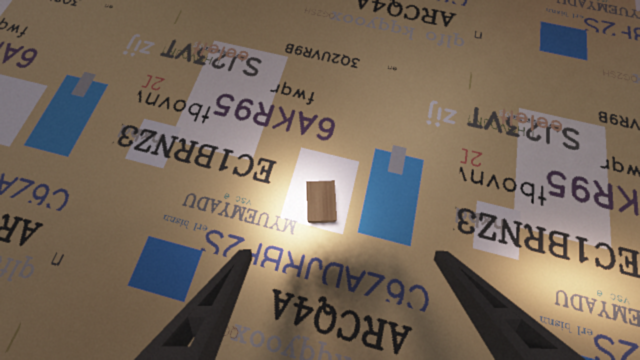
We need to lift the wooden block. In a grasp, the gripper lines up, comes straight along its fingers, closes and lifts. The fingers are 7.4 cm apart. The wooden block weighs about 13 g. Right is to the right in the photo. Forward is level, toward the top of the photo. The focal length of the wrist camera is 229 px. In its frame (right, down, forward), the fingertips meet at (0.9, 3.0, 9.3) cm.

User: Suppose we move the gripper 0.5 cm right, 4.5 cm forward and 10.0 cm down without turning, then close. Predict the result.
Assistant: It's held firmly, and lifts cleanly.

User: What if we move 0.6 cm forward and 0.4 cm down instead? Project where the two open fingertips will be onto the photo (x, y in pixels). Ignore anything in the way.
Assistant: (255, 237) and (428, 238)

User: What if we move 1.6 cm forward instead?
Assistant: (254, 213) and (429, 214)
